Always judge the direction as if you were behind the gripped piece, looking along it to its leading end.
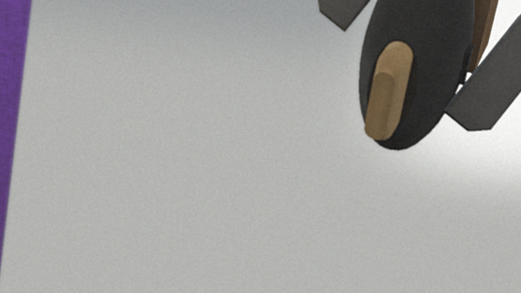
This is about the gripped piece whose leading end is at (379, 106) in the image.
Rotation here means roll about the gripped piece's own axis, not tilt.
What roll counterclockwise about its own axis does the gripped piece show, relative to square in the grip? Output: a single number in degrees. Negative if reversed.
-26.1
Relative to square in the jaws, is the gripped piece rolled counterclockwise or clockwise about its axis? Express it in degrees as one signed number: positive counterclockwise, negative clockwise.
-26.1
